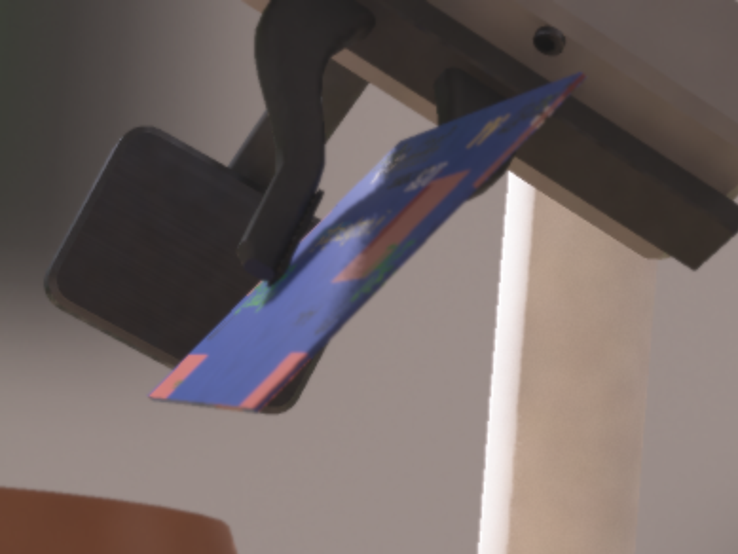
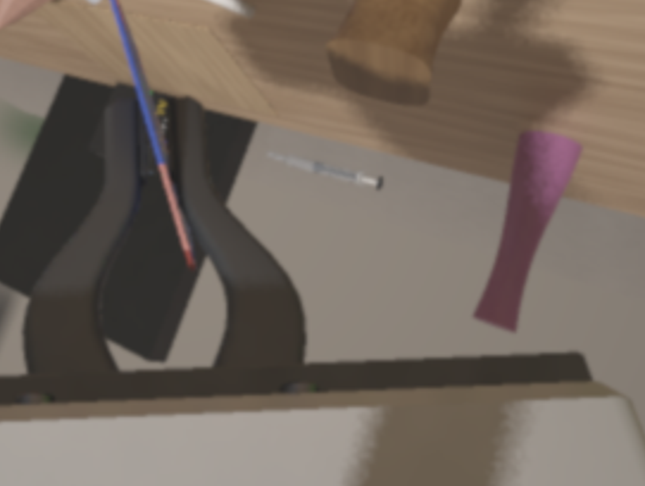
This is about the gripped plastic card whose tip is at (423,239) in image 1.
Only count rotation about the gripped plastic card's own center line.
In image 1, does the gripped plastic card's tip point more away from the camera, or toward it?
toward
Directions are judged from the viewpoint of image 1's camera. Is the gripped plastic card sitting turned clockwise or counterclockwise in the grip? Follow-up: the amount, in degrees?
14.2° clockwise
